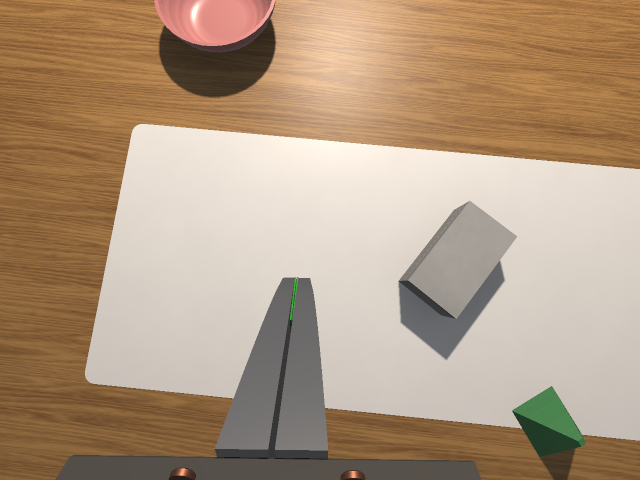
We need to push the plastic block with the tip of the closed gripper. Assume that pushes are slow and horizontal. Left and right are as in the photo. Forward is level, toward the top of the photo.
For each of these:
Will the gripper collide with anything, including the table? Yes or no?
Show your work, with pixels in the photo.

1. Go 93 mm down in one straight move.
Path of the gripper's tip: (296, 282) to (306, 284)
Height above the table: 138 mm to 45 mm
Nothing is in the way.
Answer: No
